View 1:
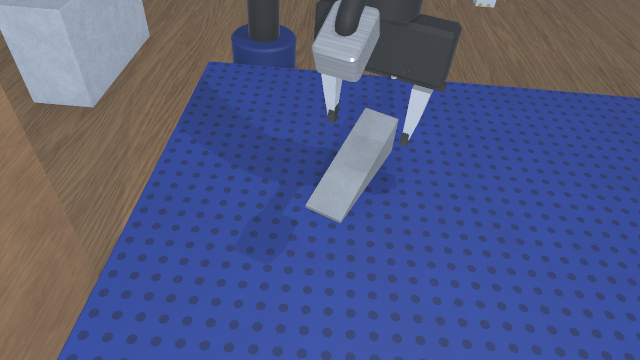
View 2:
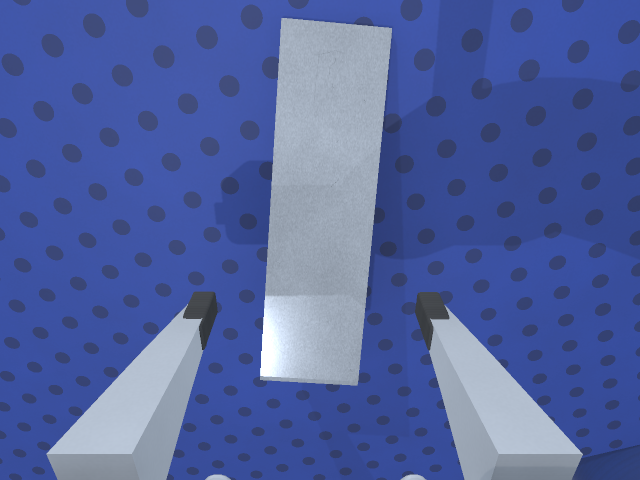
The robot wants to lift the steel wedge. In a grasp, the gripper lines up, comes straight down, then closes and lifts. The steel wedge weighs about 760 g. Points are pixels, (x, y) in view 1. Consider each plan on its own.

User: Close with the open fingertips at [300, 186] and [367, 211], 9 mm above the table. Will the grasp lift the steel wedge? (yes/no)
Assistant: no

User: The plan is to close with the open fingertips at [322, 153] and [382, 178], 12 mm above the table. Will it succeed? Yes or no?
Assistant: Yes

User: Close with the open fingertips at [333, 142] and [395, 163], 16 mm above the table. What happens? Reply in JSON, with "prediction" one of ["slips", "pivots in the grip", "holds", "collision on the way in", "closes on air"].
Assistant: {"prediction": "holds"}
